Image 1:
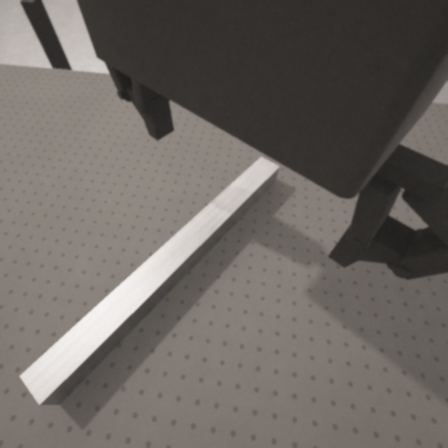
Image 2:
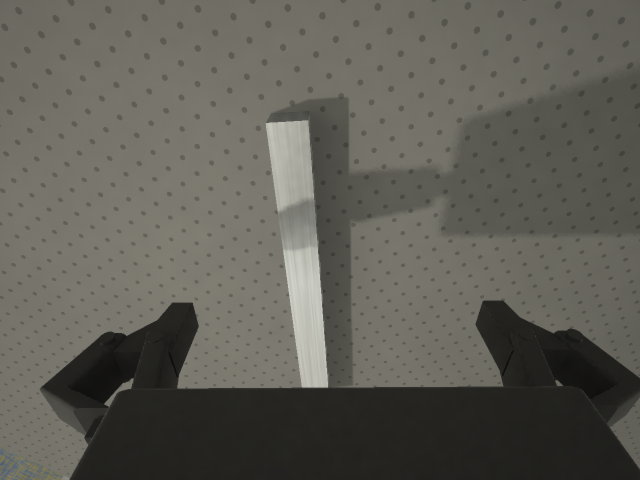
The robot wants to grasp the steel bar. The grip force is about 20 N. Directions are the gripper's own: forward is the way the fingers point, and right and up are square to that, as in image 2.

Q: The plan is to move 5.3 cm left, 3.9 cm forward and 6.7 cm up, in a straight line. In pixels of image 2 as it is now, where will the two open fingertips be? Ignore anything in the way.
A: (48, 107) and (335, 105)

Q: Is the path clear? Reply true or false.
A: true
